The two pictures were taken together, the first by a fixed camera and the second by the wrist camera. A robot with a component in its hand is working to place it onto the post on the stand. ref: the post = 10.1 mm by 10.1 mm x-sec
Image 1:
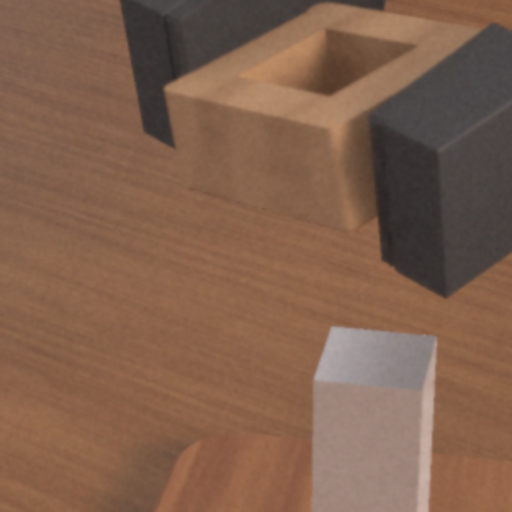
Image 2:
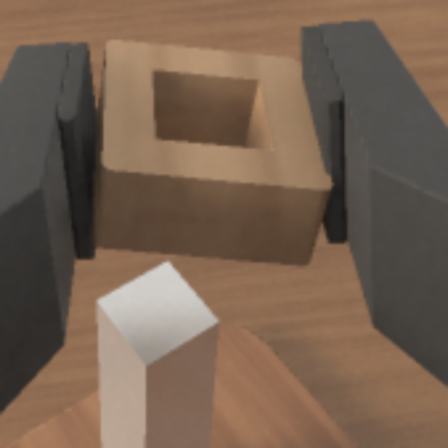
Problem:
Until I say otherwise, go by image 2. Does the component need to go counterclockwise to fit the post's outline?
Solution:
Yes
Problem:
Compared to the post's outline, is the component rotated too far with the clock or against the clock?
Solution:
with
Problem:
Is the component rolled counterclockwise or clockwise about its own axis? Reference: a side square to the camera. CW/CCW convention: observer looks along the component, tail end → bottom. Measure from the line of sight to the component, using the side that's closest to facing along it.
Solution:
Counterclockwise
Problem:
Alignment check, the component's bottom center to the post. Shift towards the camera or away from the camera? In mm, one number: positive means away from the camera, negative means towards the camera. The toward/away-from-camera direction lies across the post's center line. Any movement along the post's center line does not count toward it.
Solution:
-1.3
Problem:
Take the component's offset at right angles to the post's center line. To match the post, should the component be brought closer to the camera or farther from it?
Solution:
Closer
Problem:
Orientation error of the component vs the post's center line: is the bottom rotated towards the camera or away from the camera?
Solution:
Towards
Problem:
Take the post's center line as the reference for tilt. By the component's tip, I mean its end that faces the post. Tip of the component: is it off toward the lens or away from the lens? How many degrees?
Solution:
Toward the lens, 6°
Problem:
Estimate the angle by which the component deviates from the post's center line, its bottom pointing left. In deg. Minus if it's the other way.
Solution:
+7
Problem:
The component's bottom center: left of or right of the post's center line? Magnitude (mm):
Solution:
3.7 mm right
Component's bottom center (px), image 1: (343, 161)
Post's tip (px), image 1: (376, 357)
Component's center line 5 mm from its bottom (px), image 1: (335, 111)
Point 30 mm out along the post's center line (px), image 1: (385, 62)
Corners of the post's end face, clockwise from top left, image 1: (331, 326), (436, 336), (422, 391), (313, 380)
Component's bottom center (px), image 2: (194, 183)
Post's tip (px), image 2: (157, 310)
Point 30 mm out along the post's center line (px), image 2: (161, 116)
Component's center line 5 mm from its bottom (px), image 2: (202, 146)
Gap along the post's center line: 19.6 mm
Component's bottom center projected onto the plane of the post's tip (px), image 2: (189, 303)
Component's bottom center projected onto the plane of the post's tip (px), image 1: (339, 347)
